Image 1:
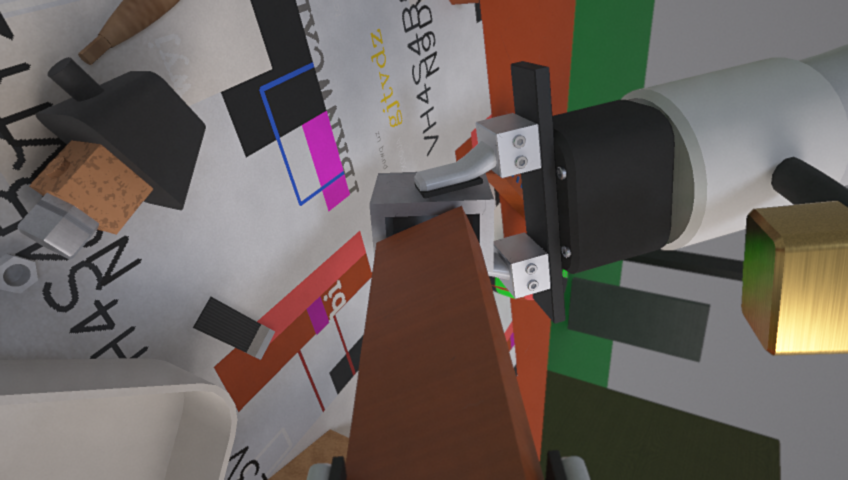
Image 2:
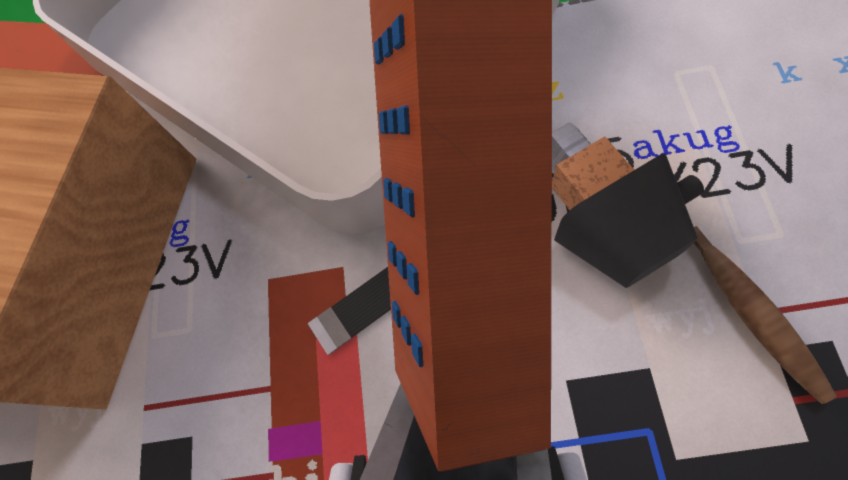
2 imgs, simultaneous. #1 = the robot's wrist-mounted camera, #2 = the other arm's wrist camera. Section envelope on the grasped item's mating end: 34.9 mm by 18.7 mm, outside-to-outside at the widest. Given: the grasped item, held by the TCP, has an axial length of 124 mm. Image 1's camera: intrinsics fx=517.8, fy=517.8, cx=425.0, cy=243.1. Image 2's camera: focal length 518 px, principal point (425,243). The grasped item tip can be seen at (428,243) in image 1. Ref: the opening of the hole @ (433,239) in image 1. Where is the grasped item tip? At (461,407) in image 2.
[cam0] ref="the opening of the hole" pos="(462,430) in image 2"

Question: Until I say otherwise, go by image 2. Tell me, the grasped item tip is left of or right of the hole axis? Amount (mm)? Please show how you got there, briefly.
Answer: Tip at (461,407), hole at (462,430)
Gap along the axis ≈ 3.8 mm
Pushed straight in, it lands at (462,426)
Its miss has a component of 0.2 px right
Scale that way ≈ 5.33 px/mm
Offset = 0.2 / 5.33 = 0.0 mm
Answer: 0.0 mm

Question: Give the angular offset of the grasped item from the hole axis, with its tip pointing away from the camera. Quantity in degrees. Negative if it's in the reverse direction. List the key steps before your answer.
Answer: If it were straight, the grasped item would be seen about 61° from end-on
It's seen about 59° from end-on
Its back end leans 61 - 59 = 2° closer to the camera, so its tip points farther from the camera
Answer: +2

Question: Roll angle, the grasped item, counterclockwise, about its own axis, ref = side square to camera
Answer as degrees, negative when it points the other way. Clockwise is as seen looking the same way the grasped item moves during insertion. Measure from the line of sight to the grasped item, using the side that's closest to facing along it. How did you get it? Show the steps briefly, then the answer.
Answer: Across its tip, its midline runs from (418,415) to (503,400)
Square to the camera, that would run from (417,408) to (506,406)
So it's rolled about 17° counterclockwise
Answer: +17

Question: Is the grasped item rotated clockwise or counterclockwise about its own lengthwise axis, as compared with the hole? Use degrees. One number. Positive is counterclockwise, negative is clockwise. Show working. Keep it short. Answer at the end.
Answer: Across its tip, its midline runs from (418,415) to (503,400)
Matched to the hole, that would run from (417,406) to (507,409)
So it's rolled about 23° counterclockwise
Answer: +23

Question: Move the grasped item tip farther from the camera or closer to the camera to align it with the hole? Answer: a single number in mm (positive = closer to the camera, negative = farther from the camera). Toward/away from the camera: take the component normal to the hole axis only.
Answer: +1.7

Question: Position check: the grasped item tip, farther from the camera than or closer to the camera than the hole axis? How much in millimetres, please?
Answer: farther, 1.7 mm

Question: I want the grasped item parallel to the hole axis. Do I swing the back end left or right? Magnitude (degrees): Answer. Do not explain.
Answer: right, 1°

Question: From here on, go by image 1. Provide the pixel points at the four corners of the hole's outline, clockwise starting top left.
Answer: (384,217), (479,213), (479,260), (388,263)

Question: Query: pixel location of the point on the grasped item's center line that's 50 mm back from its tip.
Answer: (434,318)

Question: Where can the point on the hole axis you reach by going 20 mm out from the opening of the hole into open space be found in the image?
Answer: (433,262)

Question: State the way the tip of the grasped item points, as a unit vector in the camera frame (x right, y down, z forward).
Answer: [-0.02, -0.44, 0.90]

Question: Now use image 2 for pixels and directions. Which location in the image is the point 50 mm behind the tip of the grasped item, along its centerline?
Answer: (451,137)

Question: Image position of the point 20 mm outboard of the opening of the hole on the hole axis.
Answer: (460,329)

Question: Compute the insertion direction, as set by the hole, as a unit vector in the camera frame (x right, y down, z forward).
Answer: [0.03, 0.98, 0.20]

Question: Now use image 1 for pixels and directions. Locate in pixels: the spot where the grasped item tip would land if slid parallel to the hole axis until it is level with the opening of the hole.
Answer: (428,239)

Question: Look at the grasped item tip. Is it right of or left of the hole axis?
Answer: left

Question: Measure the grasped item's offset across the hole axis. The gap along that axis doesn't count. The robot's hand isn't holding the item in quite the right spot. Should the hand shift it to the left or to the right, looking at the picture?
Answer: It should shift it to the right.
